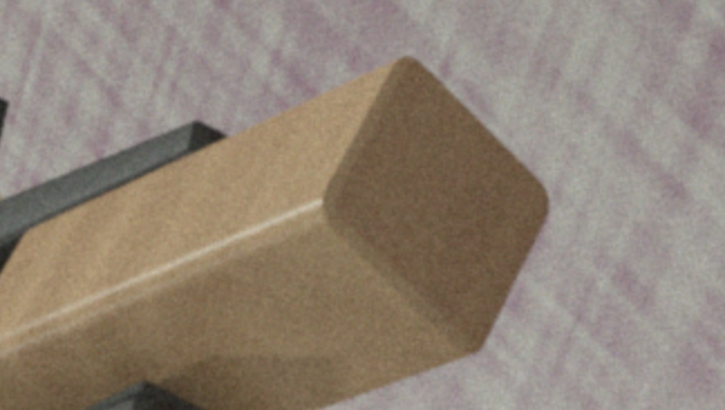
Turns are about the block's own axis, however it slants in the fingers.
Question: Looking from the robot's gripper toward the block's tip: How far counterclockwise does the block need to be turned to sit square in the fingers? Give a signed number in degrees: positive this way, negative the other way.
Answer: -16
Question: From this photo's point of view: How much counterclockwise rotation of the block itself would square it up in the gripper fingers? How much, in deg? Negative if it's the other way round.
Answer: +16
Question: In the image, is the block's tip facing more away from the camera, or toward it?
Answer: toward
